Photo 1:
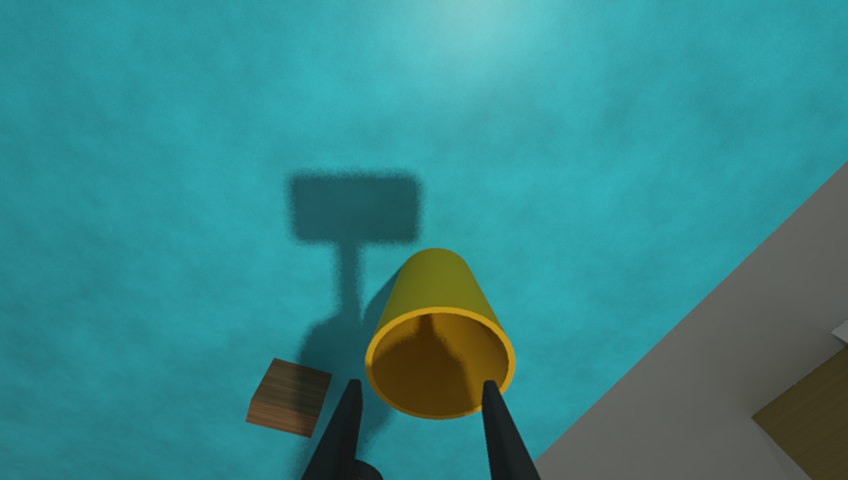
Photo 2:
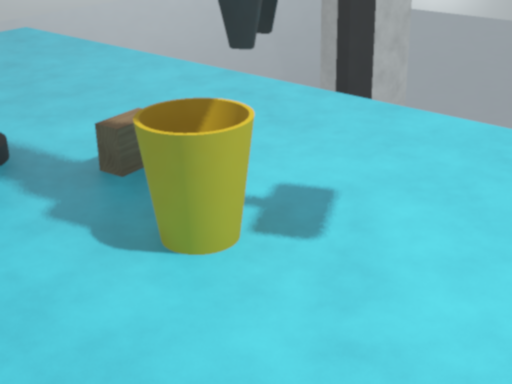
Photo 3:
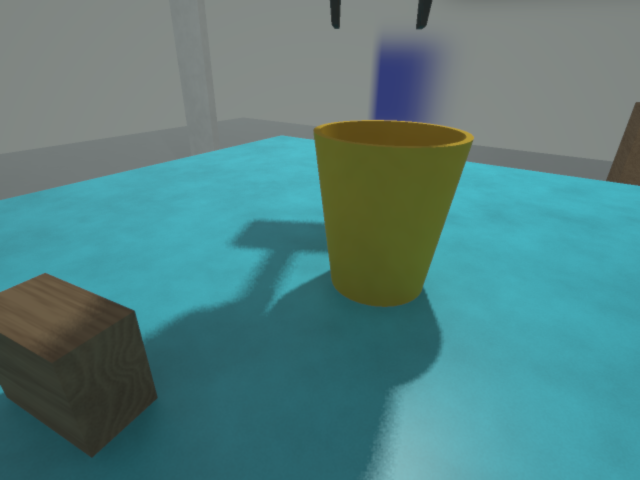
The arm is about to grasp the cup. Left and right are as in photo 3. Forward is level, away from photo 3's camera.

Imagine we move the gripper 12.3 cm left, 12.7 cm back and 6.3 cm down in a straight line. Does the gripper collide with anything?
No.
